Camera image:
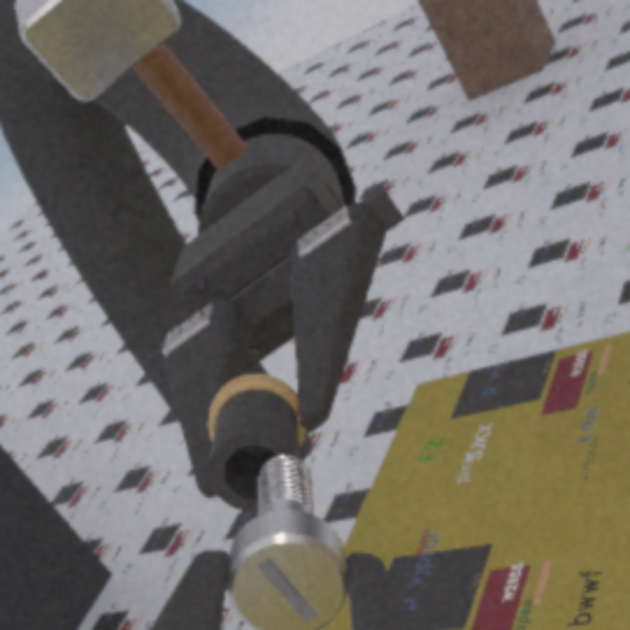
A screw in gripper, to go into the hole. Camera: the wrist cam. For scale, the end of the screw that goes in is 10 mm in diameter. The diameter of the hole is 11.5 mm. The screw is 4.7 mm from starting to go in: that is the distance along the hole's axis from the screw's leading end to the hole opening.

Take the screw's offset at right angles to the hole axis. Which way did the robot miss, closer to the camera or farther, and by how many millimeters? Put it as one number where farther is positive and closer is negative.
-1.5 mm

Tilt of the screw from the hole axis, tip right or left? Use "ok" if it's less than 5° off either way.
ok

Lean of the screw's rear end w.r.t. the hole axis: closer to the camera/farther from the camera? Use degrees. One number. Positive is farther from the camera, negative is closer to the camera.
1.2

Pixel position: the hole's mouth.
(254, 472)

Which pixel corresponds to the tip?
(285, 477)

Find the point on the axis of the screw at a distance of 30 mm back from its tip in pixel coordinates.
(287, 562)

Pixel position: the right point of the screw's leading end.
(311, 478)

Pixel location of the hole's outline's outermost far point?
(253, 499)

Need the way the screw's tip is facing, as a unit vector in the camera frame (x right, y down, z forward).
[-0.01, -0.43, 0.90]

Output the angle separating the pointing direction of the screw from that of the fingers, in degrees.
2.1°

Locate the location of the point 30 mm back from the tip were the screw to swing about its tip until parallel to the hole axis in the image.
(285, 558)

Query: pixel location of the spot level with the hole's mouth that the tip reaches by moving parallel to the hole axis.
(285, 467)
